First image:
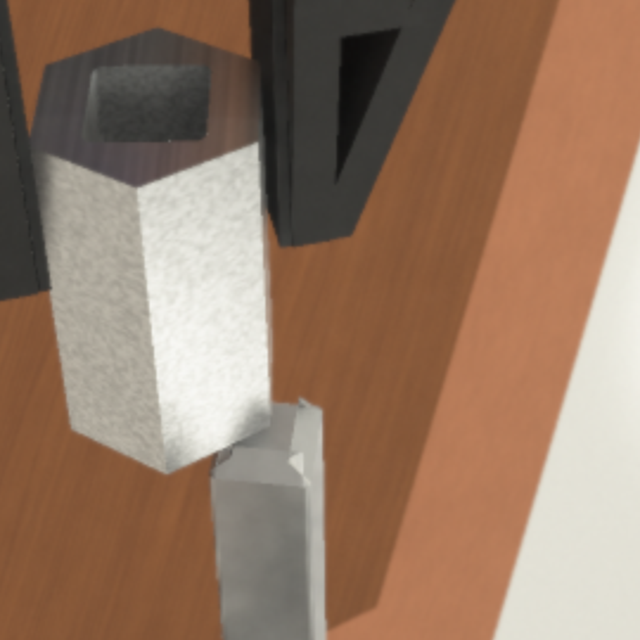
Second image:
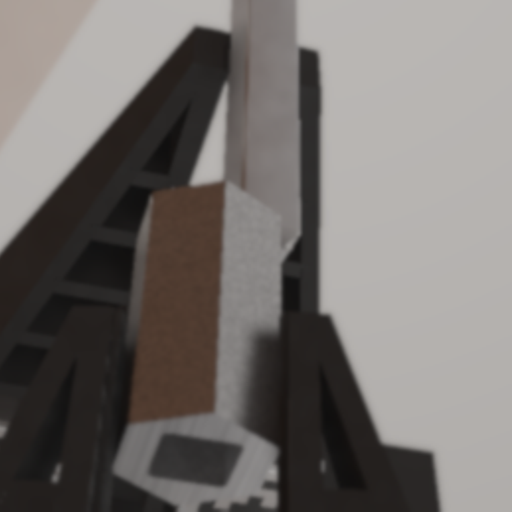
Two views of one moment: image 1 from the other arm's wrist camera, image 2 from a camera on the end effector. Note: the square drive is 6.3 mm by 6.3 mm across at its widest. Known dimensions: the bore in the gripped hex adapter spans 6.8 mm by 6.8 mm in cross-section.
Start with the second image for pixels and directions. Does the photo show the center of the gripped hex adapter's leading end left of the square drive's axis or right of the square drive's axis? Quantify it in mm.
5.0 mm left

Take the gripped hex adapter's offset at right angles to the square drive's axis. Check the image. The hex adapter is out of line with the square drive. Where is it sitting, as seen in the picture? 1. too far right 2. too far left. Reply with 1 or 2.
2

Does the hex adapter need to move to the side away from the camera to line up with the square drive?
Yes

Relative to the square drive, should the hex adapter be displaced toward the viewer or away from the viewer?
Away from the viewer

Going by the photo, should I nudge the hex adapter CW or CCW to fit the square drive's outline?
Nudge it 7.5° CW.

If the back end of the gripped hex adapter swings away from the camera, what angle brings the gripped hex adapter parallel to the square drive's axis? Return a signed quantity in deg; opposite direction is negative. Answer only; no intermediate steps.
0.0
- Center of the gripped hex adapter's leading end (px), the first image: (175, 386)
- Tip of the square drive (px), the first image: (265, 426)
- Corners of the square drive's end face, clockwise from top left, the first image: (231, 390), (312, 397), (301, 463), (217, 456)
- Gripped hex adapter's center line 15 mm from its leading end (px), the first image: (158, 211)
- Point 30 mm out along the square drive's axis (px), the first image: (247, 36)
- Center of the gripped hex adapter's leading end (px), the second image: (208, 224)
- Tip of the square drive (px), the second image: (259, 254)
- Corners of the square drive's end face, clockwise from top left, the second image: (244, 232), (294, 246), (273, 276), (224, 263)
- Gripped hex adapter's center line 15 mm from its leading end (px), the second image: (200, 368)
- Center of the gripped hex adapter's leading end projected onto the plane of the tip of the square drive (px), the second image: (208, 223)
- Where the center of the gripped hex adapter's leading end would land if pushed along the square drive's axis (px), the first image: (175, 388)
